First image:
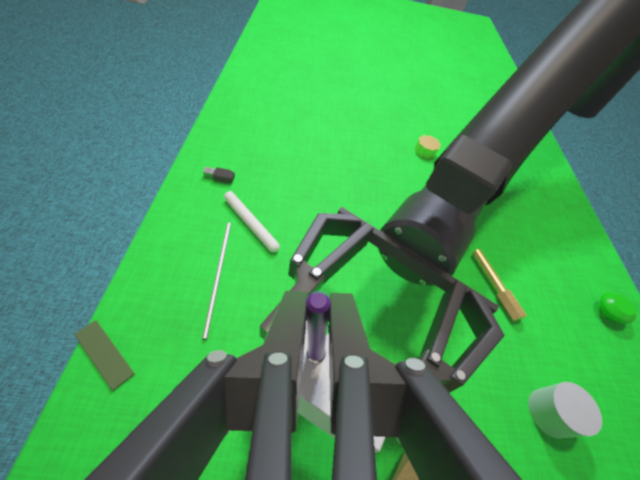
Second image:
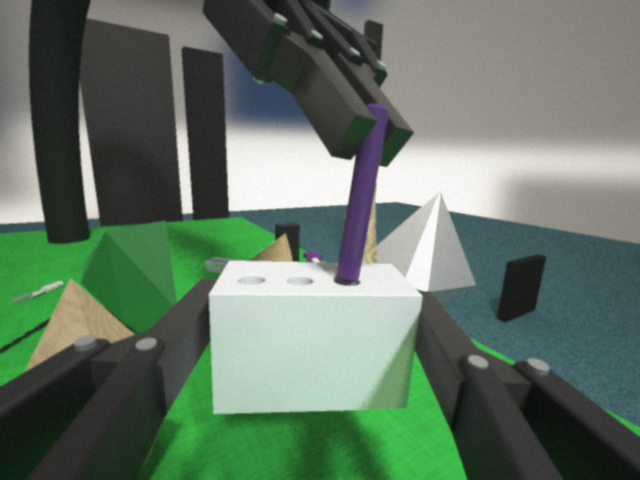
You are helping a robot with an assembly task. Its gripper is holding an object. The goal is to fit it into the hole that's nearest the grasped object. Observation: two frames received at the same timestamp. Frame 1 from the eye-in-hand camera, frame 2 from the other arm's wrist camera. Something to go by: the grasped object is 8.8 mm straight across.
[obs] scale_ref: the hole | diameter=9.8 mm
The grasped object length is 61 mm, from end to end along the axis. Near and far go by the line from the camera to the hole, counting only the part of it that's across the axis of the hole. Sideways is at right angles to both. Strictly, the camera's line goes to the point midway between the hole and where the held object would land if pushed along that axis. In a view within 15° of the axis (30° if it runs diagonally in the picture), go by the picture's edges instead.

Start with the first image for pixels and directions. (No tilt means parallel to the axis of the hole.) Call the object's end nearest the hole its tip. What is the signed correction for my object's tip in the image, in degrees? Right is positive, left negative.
-6°

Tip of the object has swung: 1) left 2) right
2
